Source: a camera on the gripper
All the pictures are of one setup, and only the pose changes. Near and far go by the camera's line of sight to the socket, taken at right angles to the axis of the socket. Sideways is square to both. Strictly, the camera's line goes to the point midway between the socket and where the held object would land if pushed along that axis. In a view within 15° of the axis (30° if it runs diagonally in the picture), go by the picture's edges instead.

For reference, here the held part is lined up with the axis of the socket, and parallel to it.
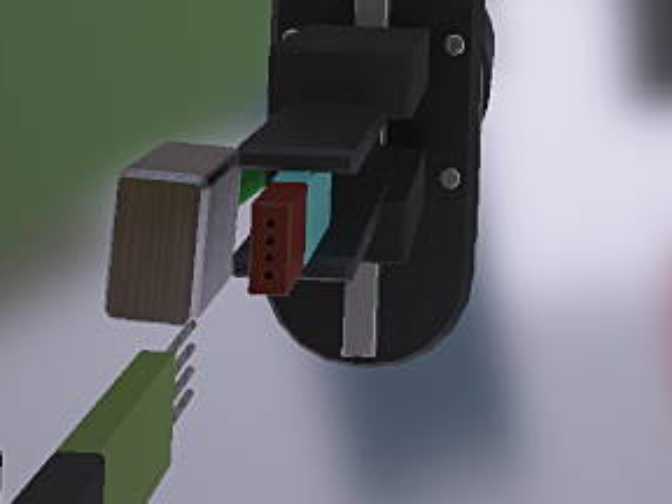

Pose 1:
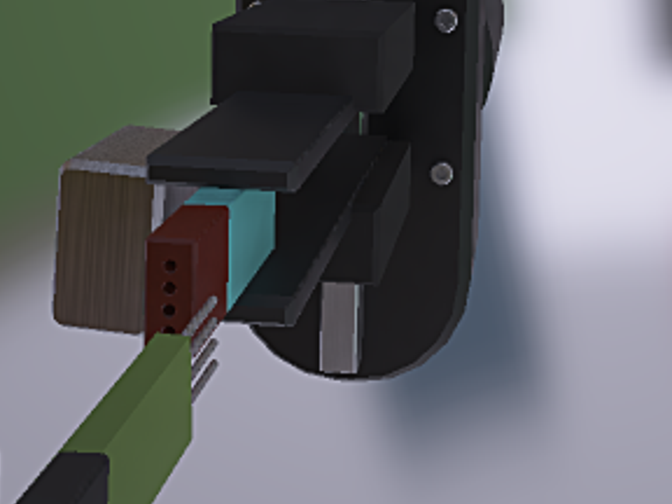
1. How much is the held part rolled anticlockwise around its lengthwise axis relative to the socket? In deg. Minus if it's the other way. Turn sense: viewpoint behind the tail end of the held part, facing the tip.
0
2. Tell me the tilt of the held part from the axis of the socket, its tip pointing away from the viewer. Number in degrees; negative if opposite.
-5
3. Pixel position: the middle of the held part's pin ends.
(213, 331)
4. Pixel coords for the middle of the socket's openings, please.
(168, 299)

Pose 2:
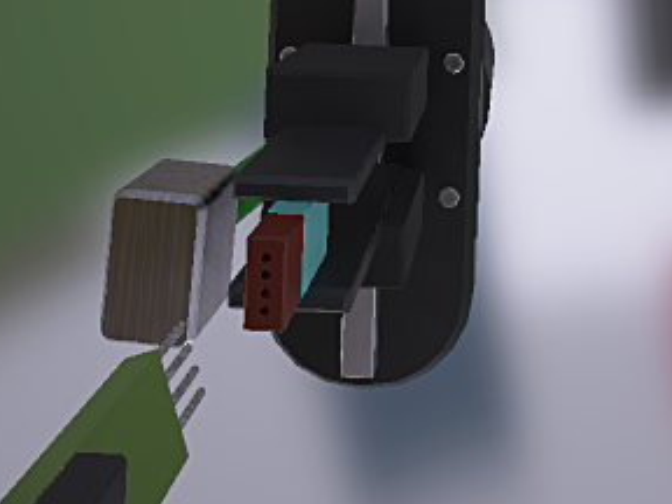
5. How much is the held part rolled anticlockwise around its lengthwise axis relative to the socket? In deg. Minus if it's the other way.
19
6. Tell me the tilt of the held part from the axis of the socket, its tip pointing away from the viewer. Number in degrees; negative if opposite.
0
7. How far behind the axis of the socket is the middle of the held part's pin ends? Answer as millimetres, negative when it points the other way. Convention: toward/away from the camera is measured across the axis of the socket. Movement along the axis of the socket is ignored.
-4
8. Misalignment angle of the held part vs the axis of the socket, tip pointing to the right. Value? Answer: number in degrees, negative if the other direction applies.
0
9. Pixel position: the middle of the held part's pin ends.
(191, 358)
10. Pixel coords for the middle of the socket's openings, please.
(264, 285)

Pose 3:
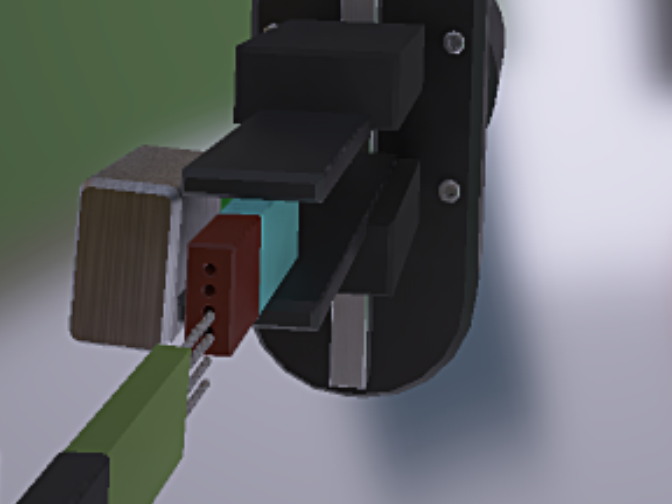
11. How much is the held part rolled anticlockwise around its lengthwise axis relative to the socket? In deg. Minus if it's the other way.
-3
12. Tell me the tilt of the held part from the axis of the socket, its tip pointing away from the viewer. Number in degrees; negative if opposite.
-2
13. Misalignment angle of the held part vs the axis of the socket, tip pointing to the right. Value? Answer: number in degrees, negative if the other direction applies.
1
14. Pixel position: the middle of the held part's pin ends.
(208, 349)
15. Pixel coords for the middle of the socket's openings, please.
(208, 301)

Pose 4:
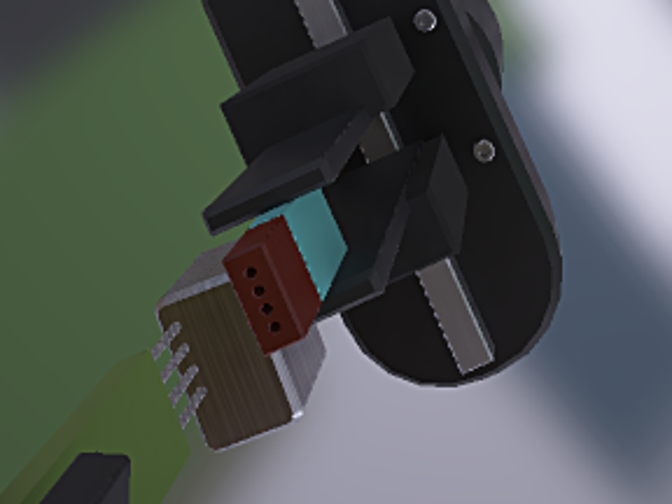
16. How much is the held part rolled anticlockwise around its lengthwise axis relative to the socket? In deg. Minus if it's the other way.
-2
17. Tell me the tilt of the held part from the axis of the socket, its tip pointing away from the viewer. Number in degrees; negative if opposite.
0
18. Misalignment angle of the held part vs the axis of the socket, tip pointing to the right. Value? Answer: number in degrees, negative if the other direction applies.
0
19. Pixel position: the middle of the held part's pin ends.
(189, 358)
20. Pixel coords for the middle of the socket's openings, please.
(262, 300)

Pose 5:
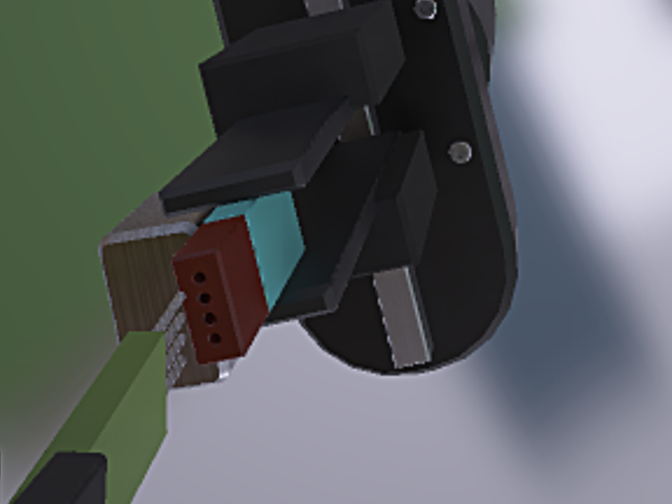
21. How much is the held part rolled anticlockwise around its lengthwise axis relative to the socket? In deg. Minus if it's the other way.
-15
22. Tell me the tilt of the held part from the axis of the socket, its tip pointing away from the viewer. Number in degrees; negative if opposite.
-2
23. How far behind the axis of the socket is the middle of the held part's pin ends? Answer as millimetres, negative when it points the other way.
-1
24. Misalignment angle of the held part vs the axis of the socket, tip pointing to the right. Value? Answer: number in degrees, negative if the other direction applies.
-4
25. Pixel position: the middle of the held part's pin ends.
(181, 327)
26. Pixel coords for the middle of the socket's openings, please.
(206, 309)

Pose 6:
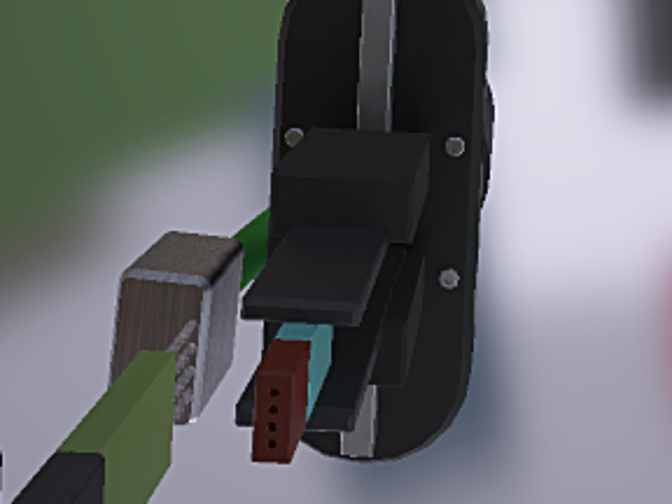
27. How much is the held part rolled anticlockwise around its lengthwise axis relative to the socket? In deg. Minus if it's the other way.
1
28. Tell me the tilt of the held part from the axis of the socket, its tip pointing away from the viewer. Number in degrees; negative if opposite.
0
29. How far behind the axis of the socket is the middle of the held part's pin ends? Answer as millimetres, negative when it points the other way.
-23
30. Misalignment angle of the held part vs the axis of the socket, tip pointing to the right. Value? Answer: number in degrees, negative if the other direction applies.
0
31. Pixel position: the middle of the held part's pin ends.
(190, 358)
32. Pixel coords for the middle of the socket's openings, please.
(272, 419)

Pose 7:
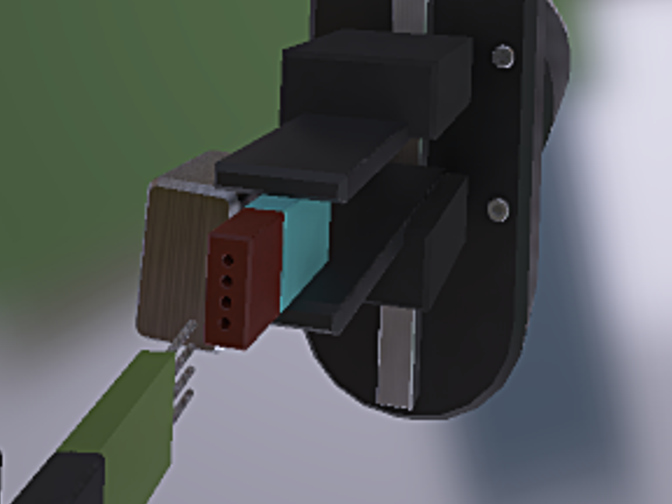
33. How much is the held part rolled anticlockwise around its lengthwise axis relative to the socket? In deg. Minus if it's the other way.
0
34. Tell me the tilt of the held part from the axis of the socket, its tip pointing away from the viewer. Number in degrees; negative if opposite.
6
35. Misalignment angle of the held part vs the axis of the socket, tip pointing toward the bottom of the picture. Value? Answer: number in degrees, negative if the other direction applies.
-7
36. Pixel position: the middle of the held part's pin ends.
(190, 358)
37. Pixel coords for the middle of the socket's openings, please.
(226, 292)
